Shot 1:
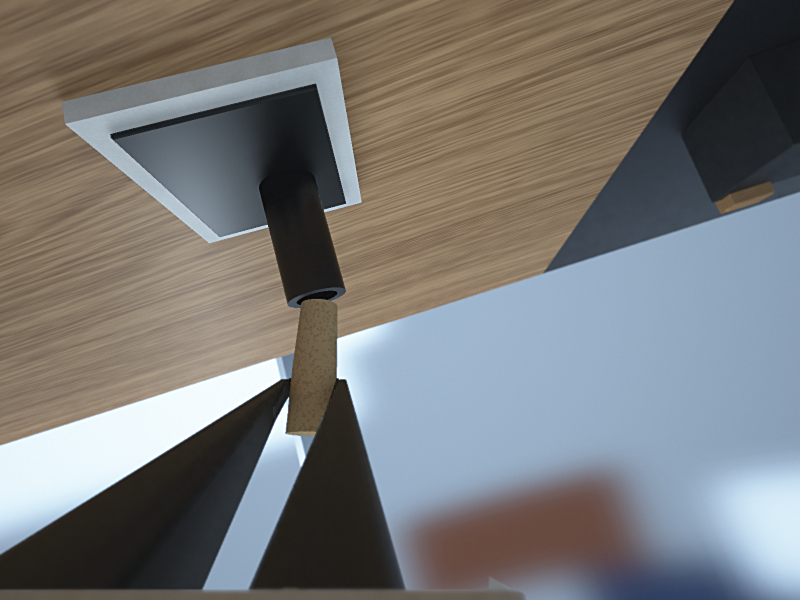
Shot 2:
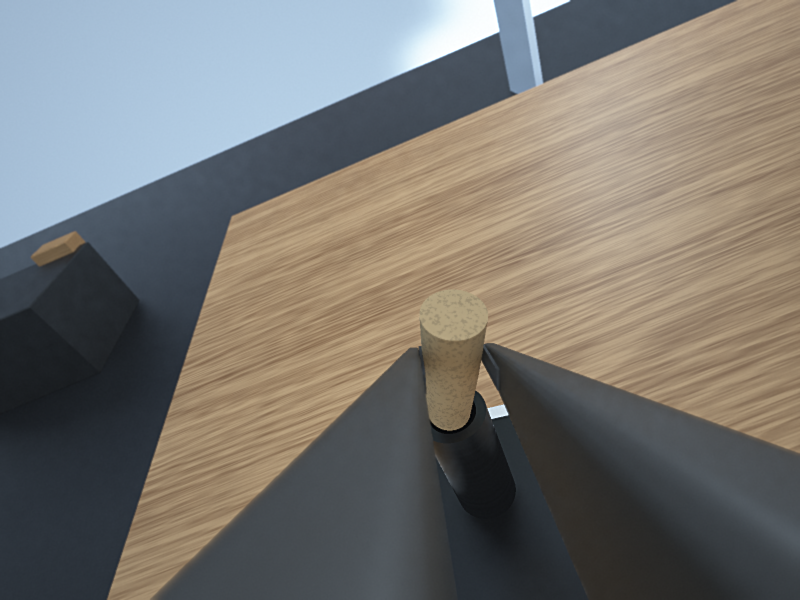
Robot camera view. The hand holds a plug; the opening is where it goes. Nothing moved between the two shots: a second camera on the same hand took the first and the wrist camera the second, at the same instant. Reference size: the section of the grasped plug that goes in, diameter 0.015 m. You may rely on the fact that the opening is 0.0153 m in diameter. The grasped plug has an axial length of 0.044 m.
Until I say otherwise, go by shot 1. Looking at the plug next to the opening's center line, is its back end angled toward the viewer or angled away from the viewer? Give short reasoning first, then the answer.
If it were straight, the plug would be seen about 77° from end-on
It's seen about 69° from end-on
Its back end leans 77 - 69 = 8° toward the viewer, so its leading end points away from the viewer
Answer: toward
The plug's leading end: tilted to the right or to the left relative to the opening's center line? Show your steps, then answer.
Leading end at (319, 305)
30 mm back along its center line: (313, 389)
If it were straight, that would be at (340, 387)
The difference has a component of 26.6 px to the left
At about 3.0 px/mm, that's 26.6 / 3.0 = 8.9 mm
Its back end leans asin(8.9 / 30) = 17° that way, so its leading end points to the right
Answer: right
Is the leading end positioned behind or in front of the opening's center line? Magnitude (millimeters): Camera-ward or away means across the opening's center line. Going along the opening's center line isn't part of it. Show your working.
Shot 1: leading end at (319, 305), opening at (317, 298)
Shot 2: leading end at (448, 410), opening at (452, 412)
Let g be the gap along the axis, d the offset away from shot 1's camera, and s the offset to the right in shot 1
s ≈ 0.1 mm
In shot 1 it looks 2.8 mm out along the axis: 0.97 g + 0.25 d = 2.8
In shot 2 it looks 0.9 mm out along the axis: 0.64 g + 0.72 d + 0.25 s = 0.9
Solving: g = 3.3 mm, d = -1.8 mm
Answer: in front, 1.8 mm
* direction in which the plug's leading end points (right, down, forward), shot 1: [0.00, -0.93, 0.37]
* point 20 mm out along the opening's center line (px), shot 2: (433, 370)
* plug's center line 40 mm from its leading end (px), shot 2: (452, 326)
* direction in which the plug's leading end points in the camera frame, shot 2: [0.05, 0.69, 0.73]
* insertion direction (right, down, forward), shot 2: [0.34, 0.75, 0.57]
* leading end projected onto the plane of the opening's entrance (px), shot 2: (451, 417)
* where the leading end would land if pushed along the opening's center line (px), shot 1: (317, 296)
